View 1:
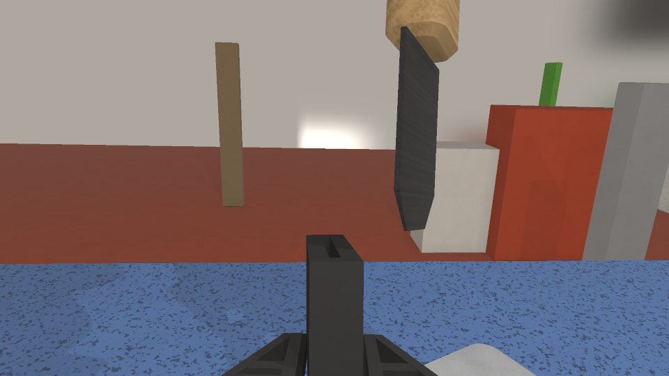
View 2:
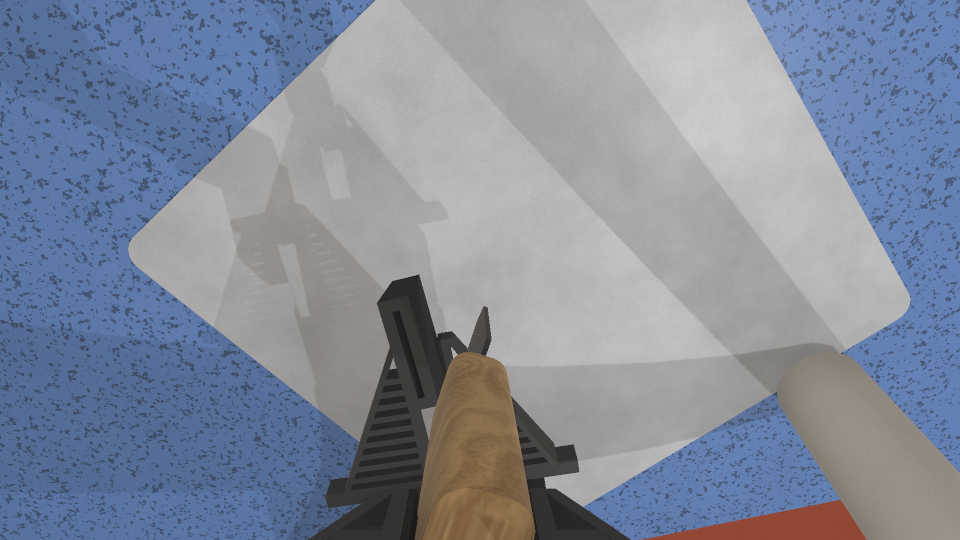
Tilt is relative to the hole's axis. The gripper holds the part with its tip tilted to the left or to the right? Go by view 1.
The tip is tilted to the left.
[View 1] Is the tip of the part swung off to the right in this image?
No.
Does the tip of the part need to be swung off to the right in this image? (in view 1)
Yes.
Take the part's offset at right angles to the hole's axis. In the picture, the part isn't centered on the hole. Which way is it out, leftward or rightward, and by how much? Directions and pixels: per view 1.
Rightward, 18.4 mm
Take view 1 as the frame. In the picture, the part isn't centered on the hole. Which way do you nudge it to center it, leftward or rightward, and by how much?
Leftward, 18.4 mm
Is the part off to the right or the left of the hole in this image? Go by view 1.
The right
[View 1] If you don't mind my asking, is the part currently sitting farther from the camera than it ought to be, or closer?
farther
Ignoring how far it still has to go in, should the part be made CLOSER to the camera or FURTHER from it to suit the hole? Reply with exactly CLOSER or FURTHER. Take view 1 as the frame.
CLOSER
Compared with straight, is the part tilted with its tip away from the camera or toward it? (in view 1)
It's tilted with its tip toward the camera.
